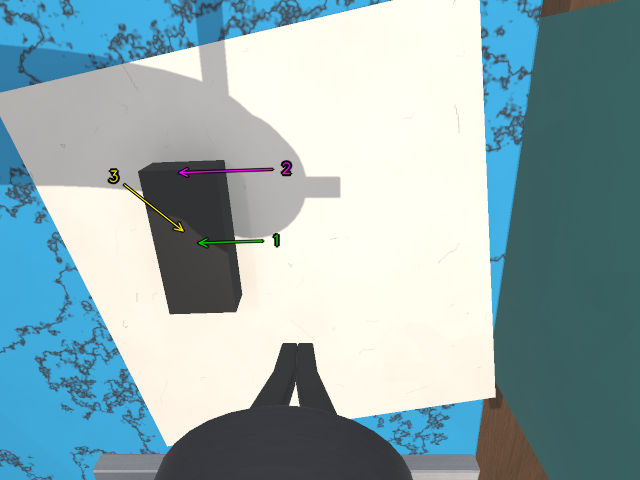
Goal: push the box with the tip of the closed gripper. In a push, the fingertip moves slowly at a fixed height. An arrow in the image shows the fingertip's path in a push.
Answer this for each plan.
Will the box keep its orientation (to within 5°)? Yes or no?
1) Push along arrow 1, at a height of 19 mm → Yes
